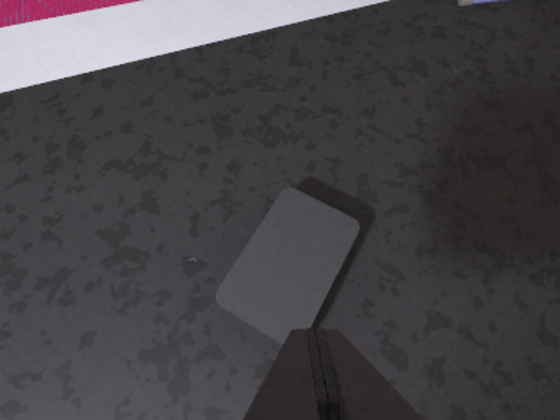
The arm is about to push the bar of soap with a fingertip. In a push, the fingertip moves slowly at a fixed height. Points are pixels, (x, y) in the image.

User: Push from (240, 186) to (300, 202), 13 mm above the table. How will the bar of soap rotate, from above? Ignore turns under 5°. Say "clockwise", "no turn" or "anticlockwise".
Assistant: clockwise
